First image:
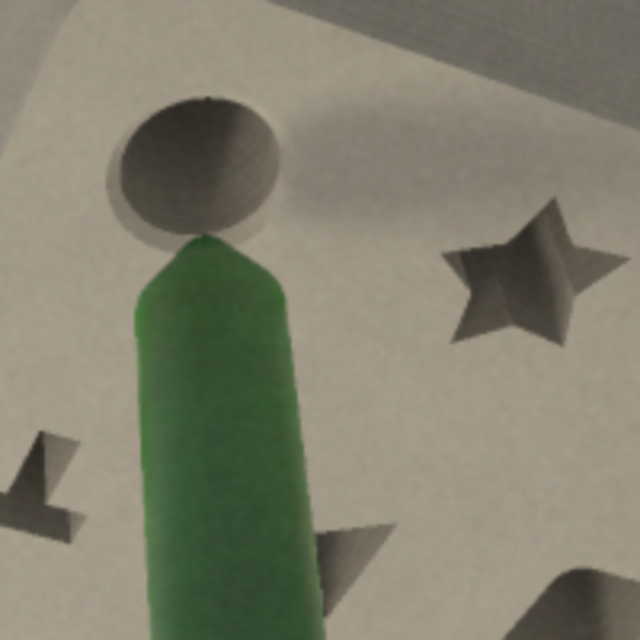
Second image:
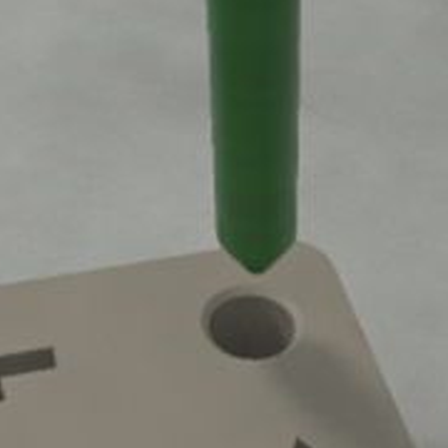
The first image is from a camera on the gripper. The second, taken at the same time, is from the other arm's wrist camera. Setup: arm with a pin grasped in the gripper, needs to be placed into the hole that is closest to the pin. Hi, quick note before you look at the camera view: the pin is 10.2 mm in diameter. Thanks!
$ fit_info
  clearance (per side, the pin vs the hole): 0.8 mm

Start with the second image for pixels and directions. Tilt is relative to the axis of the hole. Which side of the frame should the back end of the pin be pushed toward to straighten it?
Right

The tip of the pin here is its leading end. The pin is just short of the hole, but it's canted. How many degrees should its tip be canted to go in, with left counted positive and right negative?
+4°

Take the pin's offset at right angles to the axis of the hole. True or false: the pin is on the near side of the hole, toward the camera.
False
